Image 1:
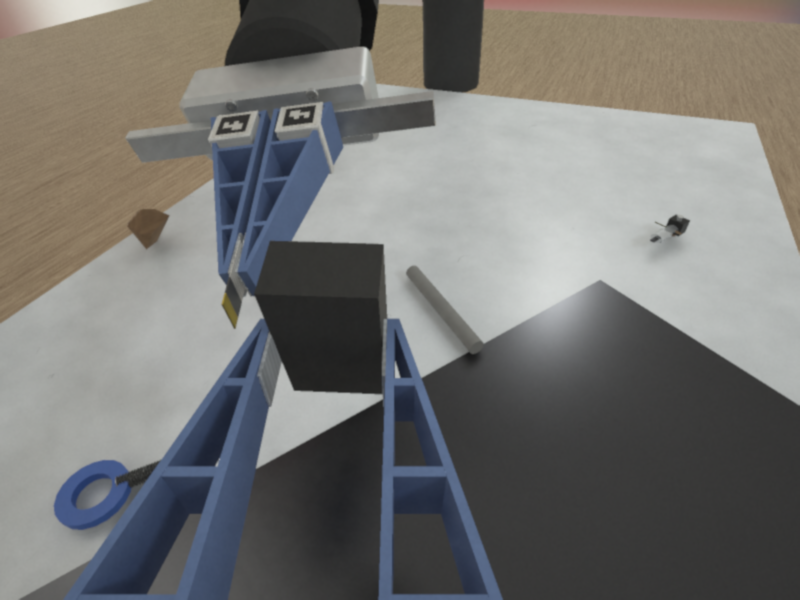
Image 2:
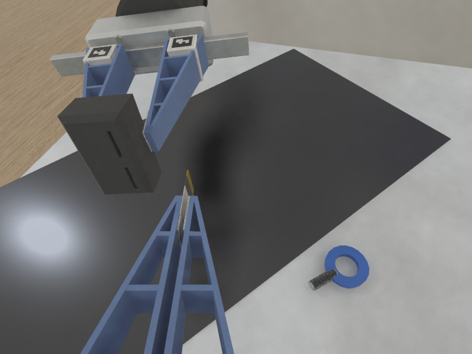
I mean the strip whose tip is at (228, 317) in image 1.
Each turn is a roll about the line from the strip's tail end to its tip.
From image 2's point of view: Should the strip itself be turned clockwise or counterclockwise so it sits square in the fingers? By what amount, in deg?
Clockwise, 7°
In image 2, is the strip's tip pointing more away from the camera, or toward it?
Away
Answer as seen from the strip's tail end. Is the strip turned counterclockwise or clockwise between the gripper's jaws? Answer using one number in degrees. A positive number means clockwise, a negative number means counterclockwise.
-7
